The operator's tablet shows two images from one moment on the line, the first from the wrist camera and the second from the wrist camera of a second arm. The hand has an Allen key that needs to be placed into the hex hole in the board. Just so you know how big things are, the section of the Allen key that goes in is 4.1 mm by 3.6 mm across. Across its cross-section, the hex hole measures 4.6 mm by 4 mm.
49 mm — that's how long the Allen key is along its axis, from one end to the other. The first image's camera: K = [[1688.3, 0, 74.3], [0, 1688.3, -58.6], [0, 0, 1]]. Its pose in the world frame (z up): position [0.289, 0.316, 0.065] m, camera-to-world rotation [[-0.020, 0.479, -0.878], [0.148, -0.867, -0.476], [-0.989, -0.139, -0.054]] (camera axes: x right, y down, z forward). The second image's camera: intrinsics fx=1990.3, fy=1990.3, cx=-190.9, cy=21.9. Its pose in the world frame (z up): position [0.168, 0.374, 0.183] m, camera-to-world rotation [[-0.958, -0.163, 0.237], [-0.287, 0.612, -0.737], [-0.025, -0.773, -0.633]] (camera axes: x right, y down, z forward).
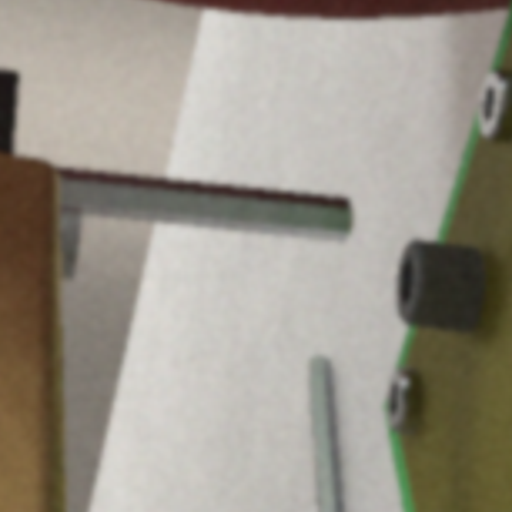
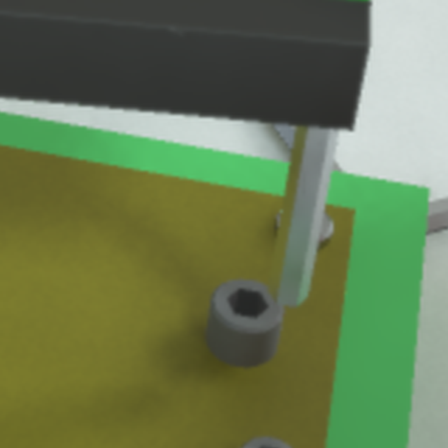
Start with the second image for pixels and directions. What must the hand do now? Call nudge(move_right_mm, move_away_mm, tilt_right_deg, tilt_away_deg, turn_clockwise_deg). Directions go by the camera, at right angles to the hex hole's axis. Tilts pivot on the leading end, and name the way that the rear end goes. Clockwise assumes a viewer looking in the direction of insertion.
nudge(-3.9, 3.1, 0, -2, 4)
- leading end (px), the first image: [349, 220]
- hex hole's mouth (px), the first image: [406, 281]
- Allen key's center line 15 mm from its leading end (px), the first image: [187, 203]
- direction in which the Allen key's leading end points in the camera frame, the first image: [0.99, 0.11, 0.04]
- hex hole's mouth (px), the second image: [247, 303]
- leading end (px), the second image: [287, 295]
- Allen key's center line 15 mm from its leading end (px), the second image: [306, 188]
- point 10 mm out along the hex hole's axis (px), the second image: [258, 238]
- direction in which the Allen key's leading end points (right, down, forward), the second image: [0.02, 0.79, 0.61]
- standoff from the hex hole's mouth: 5.6 mm
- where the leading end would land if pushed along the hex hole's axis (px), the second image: [280, 331]
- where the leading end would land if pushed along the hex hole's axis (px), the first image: [408, 227]
